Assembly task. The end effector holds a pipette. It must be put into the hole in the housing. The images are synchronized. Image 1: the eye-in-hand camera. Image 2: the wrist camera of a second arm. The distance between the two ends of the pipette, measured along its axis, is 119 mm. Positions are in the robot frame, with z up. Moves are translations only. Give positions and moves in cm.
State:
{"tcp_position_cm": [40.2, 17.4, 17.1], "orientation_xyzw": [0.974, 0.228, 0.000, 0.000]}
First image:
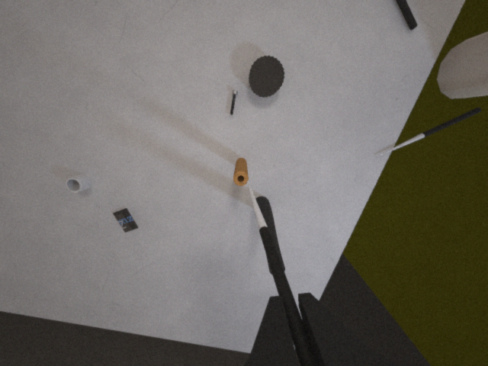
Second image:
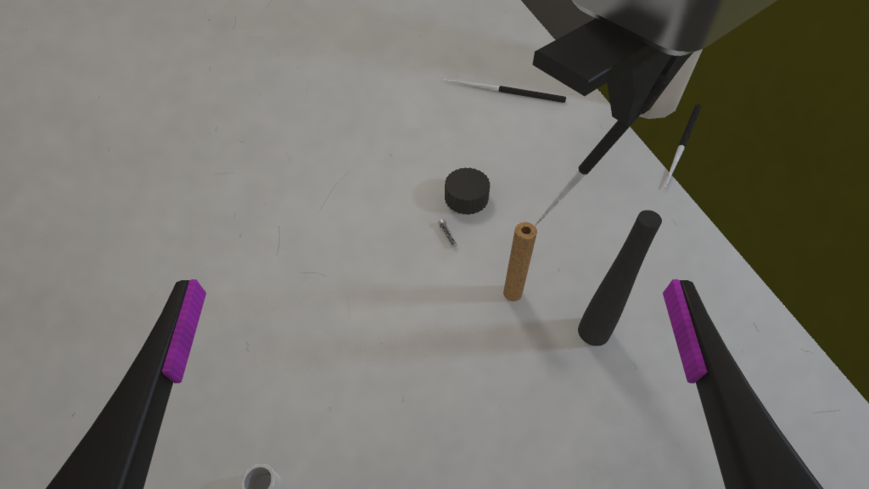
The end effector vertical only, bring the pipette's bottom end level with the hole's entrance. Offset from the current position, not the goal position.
[0.0, 0.0, -0.3]

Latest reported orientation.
[0.974, 0.228, 0.000, 0.000]
